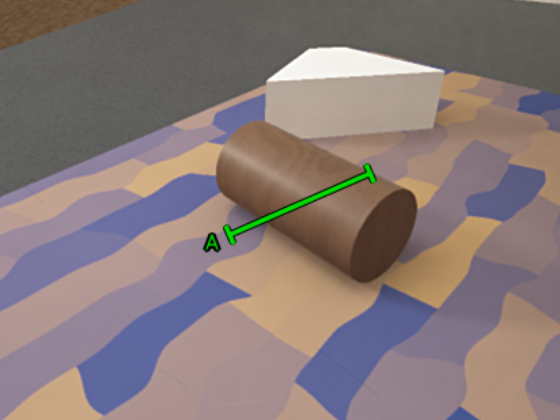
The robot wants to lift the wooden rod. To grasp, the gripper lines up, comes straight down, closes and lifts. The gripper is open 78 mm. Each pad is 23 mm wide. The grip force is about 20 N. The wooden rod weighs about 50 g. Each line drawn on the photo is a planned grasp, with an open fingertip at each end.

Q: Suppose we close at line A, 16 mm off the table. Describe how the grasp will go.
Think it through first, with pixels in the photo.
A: Open fingertips: [229, 234] and [370, 173]
Way in: clear.
The fingers overlap it by 22 mm from their tips.
Width at the pads: 37 mm
Once gripped, the pads press on it head-on.
Weight: about 50 g
Center of mass: [310, 195], 1 mm horizontally from the middle of where it's gripped
The pads can hold that.
Answer: It's held firmly, and lifts cleanly.
